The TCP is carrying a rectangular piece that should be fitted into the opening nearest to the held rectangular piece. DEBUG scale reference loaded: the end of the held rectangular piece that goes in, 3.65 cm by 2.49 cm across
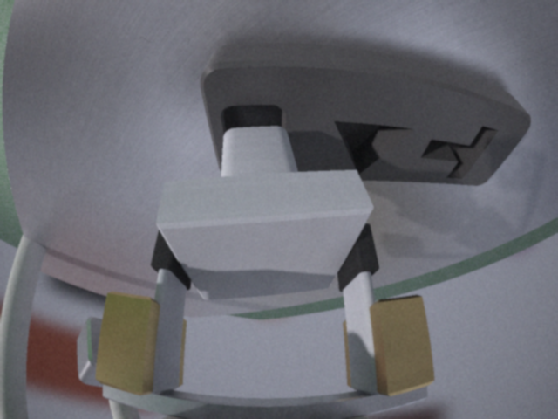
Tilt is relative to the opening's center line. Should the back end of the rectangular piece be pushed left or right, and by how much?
Left, 6°
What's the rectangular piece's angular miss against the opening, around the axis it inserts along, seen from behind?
2 degrees clockwise
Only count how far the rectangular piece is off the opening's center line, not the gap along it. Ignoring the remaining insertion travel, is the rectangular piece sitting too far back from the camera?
Yes.
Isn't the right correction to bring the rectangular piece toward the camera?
Yes
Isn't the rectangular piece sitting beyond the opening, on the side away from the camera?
Yes
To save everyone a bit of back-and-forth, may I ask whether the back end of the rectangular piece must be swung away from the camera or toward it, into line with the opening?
Away
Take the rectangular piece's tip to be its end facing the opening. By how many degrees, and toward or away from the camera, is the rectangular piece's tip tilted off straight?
7 degrees, away from the camera.
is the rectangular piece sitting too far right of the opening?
yes
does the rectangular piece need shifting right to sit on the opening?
no
